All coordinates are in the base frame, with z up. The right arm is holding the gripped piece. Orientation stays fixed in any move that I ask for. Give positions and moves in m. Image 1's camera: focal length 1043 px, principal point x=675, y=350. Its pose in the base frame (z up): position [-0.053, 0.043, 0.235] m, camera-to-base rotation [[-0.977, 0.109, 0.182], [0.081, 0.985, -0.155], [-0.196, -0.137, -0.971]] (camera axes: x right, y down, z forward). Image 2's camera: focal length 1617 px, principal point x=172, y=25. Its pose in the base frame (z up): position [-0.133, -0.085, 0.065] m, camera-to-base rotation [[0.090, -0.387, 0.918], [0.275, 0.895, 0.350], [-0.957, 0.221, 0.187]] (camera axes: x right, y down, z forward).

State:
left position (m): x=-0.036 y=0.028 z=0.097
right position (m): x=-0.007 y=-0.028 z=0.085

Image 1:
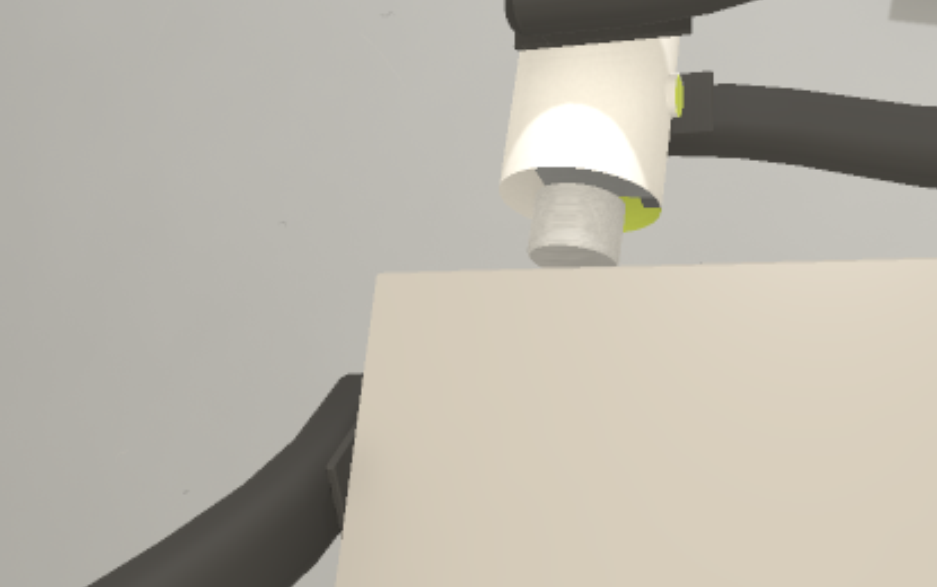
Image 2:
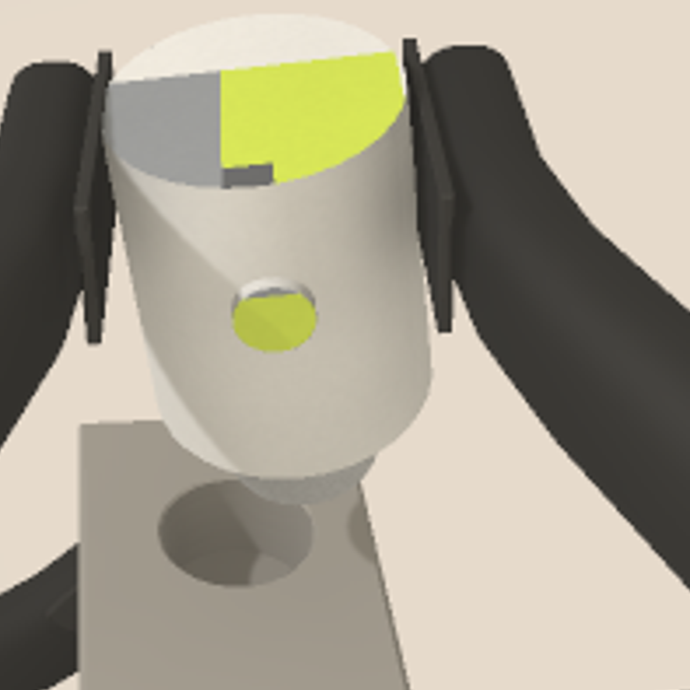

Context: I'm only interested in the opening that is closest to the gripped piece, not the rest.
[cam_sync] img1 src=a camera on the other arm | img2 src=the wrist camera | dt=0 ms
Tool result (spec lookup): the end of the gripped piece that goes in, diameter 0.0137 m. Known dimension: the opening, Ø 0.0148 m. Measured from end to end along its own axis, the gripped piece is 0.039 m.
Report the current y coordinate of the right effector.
-0.028 m

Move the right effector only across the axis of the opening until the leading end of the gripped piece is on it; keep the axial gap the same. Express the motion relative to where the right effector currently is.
x=0.003 y=-0.002 z=0.006
